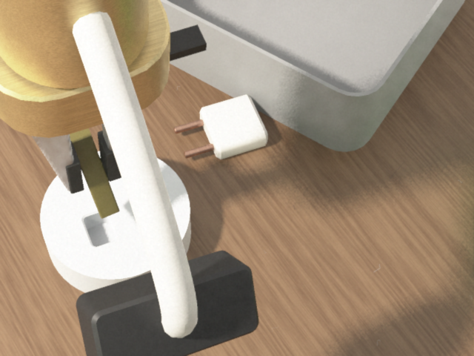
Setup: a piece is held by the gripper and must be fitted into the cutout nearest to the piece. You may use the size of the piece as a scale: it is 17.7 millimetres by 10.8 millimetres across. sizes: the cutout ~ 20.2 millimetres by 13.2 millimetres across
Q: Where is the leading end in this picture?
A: (106, 205)
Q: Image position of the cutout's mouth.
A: (99, 228)
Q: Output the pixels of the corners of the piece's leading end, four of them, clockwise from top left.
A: (92, 199), (111, 191), (120, 211), (101, 219)
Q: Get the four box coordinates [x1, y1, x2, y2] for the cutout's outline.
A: [82, 209, 116, 247]
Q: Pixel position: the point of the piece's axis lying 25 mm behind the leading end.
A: (93, 171)
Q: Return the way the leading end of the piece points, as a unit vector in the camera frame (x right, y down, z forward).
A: [0.18, 0.72, 0.67]
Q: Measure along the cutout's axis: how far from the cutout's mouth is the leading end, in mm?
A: 22.1 mm
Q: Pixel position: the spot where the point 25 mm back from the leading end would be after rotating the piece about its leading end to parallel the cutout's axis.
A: (101, 180)
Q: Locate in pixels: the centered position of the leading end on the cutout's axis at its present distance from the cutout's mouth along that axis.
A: (94, 208)
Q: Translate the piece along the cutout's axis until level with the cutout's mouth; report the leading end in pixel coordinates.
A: (110, 225)
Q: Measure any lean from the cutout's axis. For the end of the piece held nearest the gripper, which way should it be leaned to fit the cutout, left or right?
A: right
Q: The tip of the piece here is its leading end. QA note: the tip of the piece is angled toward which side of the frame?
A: Right
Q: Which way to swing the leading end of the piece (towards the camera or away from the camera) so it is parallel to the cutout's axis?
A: away
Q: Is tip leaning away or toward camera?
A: toward
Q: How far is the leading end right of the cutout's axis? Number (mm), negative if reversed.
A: 6.3
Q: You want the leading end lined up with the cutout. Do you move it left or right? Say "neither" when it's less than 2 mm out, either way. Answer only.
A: left
